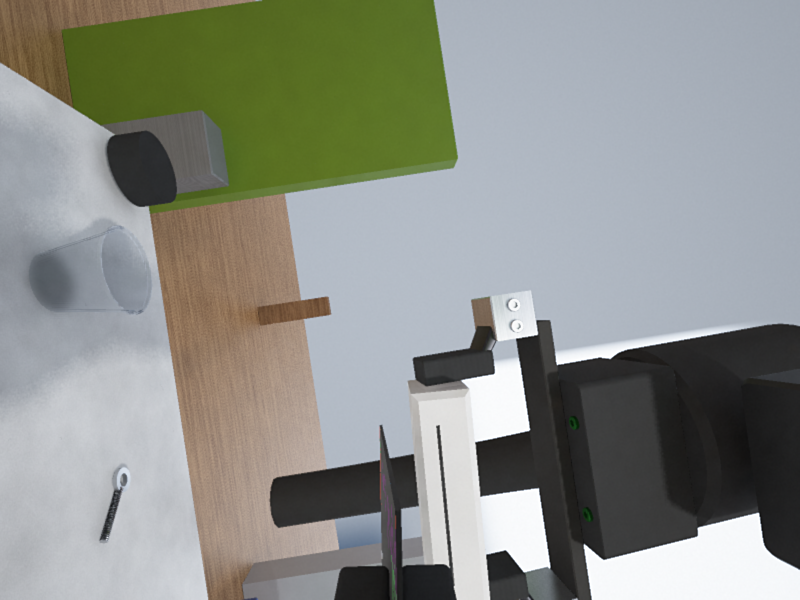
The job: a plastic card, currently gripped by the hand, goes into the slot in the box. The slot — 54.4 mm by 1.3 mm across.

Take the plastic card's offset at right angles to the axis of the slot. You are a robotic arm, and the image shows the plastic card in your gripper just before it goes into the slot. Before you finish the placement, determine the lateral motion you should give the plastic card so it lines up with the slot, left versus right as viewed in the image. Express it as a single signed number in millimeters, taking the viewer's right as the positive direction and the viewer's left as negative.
+20.7 mm
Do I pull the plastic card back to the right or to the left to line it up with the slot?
right
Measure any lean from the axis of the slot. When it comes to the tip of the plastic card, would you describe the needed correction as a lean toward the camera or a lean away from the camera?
Toward
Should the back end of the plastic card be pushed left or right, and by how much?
Left, 3°
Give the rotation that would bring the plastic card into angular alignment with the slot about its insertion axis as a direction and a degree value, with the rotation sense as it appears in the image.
anticlockwise 4 deg
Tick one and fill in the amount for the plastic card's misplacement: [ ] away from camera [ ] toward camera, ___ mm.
Toward camera, 5.0 mm
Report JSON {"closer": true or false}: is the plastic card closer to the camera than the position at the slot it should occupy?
{"closer": true}
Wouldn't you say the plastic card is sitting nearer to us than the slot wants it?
Yes
